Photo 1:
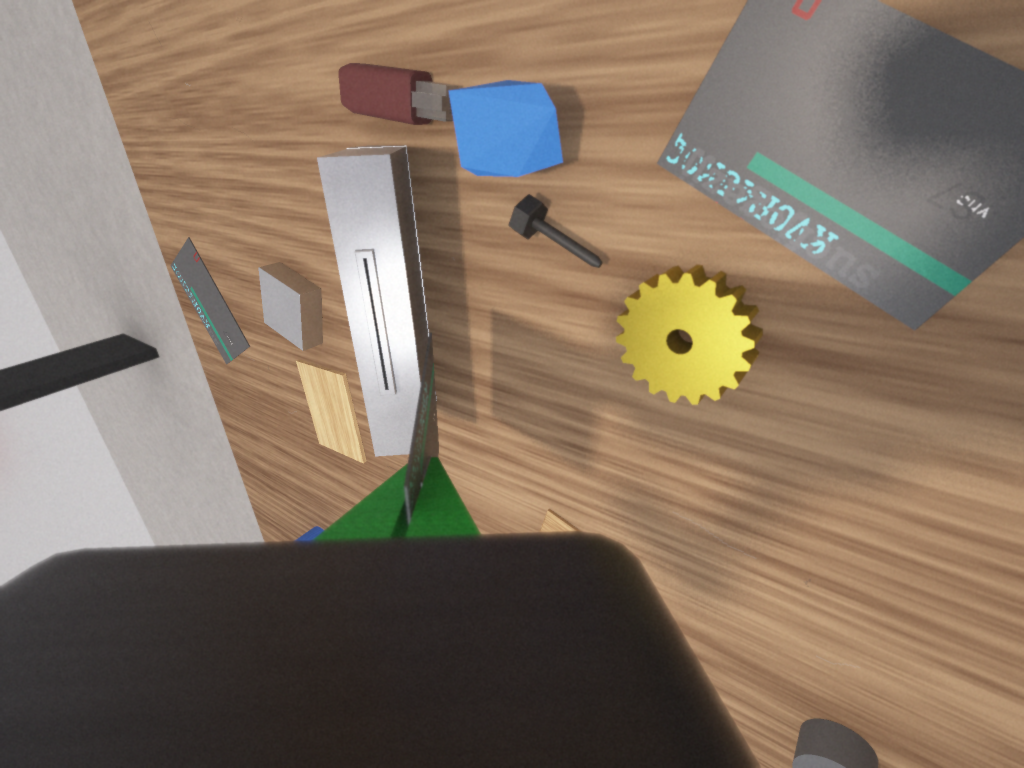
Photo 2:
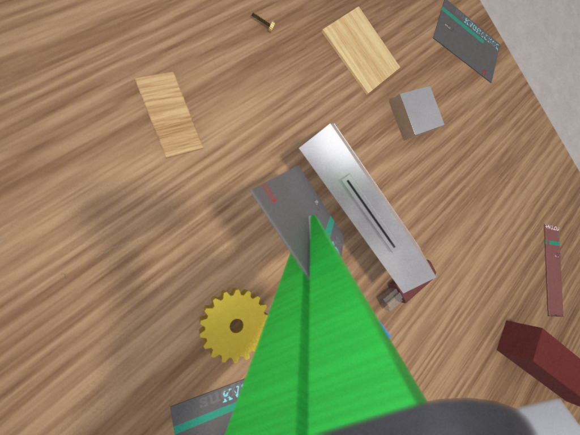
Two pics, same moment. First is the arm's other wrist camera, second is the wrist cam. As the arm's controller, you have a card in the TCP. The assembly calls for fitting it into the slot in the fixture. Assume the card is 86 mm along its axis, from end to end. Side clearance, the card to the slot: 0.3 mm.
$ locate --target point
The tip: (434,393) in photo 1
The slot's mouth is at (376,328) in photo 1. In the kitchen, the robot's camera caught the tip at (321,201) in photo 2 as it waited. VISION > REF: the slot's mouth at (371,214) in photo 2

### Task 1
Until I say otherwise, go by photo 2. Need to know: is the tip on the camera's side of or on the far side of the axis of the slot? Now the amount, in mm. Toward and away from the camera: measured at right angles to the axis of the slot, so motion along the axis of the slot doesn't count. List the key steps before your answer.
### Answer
Photo 2: tip at (321,201), slot at (371,214)
Photo 1: tip at (434,393), slot at (376,328)
Let g be the gap along the axis, d the offset away from photo 2's camera, and s the offset to the right in photo 2
s ≈ -31.9 mm
In photo 2 it looks -14.8 mm out along the axis: 0.3 g + 0.92 d + 0.26 s = -14.8
In photo 1 it looks 14.6 mm out along the axis: 0.4 g - 0.91 d - 0.09 s = 14.6
Solving: g = 7.6 mm, d = -9.5 mm
=> Camera's side, 9.5 mm
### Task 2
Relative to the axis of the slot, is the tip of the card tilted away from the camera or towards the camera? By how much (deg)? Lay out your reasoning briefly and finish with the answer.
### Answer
If it were straight, the card would be seen about 15° from end-on
It's seen about 14° from end-on
Its rear end leans 15 - 14 = 1° towards the camera, so its tip points away from the camera
=> Away, 1°
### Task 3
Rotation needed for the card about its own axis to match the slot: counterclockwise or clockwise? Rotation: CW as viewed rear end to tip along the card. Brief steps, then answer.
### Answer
Across its tip, its midline runs from (299,167) to (342,235)
Matched to the slot, that would run from (297,168) to (344,234)
So it's rolled about 3° clockwise
=> Counterclockwise
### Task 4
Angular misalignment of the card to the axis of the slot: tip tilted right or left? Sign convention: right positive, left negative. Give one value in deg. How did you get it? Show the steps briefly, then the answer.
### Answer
Tip at (321,201)
50 mm back along its center line: (308,224)
If it were straight, that would be at (311,228)
The difference has a component of 2.7 px left
At about 2.11 px/mm, that's 2.7 / 2.11 = 1.3 mm
Its rear end leans asin(1.3 / 50) = 1° that way, so its tip points right
=> 1
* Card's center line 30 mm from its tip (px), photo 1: (429,438)
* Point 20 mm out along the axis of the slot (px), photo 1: (367,349)
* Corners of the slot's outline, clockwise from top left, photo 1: (363,260), (367,260), (388,388), (384,388)
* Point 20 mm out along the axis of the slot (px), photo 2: (373,224)
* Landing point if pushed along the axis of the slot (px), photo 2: (322,198)
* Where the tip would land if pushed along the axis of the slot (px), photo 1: (435,385)
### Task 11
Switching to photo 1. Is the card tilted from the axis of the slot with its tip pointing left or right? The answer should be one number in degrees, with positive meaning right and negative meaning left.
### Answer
-1
